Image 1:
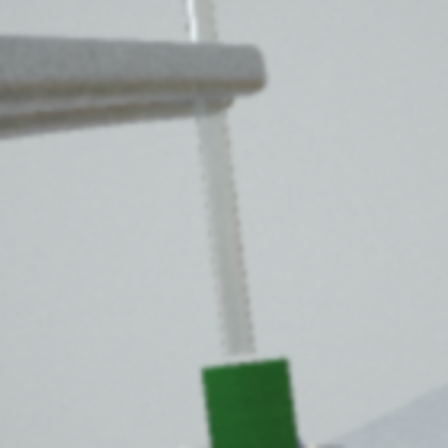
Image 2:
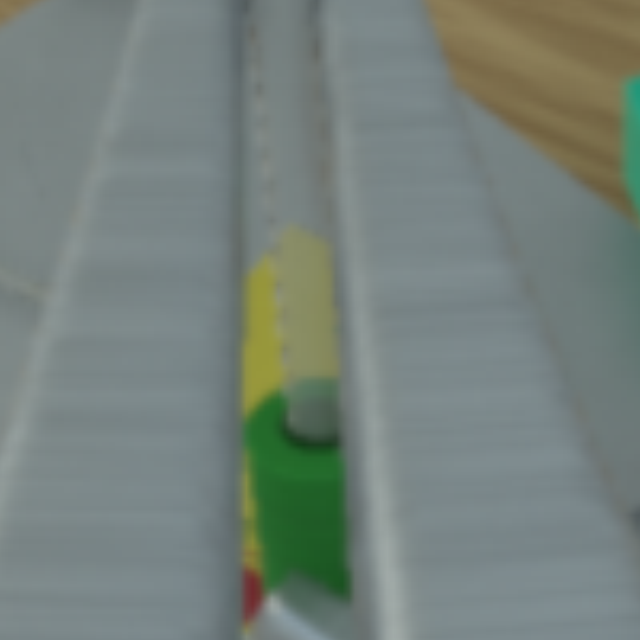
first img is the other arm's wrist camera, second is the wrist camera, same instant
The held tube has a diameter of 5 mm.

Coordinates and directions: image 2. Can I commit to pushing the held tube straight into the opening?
Yes. It's lined up and straight, so push it straight in.
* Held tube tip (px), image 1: (239, 354)
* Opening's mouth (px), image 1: (244, 362)
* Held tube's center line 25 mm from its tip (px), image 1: (219, 192)
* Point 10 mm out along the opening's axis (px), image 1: (236, 297)
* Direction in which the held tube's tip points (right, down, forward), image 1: [0.12, 0.98, -0.15]
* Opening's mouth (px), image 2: (319, 424)
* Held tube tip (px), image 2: (318, 419)
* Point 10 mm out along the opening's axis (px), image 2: (312, 340)
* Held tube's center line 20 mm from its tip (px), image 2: (302, 241)
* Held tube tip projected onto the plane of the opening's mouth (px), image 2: (319, 429)
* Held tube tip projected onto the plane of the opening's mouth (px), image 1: (240, 363)
